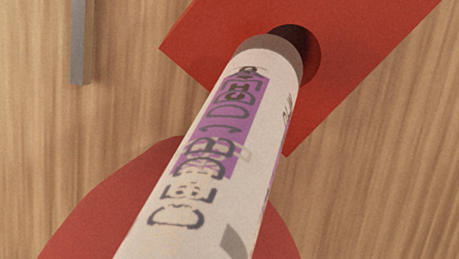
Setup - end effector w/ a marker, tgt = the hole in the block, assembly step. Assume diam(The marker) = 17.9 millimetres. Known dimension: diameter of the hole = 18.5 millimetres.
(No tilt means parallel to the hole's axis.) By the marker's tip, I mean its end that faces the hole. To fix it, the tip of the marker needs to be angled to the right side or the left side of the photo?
It needs to be angled to the left side.

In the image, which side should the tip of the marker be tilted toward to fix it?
Left

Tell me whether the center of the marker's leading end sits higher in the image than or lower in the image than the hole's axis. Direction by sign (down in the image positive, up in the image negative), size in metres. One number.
-0.0008

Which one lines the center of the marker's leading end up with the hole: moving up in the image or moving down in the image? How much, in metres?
0.0008 m down

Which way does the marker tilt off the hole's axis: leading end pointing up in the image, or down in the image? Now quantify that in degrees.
11 deg up

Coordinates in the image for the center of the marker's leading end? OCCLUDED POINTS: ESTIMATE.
(267, 67)

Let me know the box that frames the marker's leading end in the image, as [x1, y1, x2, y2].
[236, 36, 299, 97]

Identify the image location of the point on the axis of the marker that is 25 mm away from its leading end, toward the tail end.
(248, 112)

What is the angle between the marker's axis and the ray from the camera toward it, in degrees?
24

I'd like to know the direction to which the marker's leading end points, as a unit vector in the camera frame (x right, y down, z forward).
[0.25, -0.55, 0.80]

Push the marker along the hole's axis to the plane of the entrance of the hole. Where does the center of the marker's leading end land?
(262, 55)
